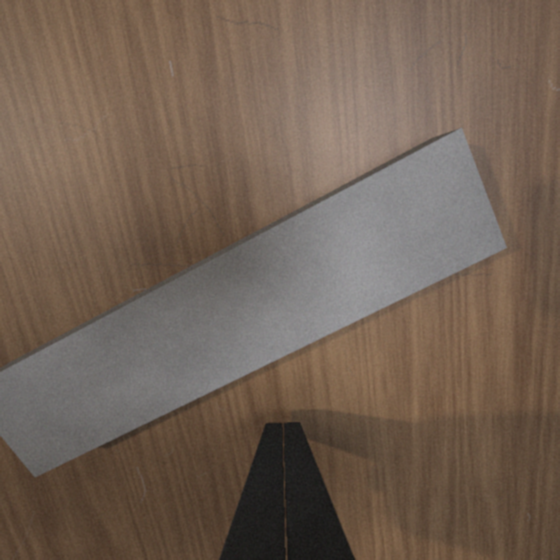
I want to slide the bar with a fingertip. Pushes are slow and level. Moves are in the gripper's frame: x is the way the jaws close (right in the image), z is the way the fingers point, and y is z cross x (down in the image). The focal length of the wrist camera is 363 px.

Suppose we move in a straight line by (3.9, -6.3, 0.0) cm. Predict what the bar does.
It slides, and turns counterclockwise by about 10° (seen from above).

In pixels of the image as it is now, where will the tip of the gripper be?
(404, 250)

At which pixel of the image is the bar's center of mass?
(227, 312)

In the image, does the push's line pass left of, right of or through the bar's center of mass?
Right of it
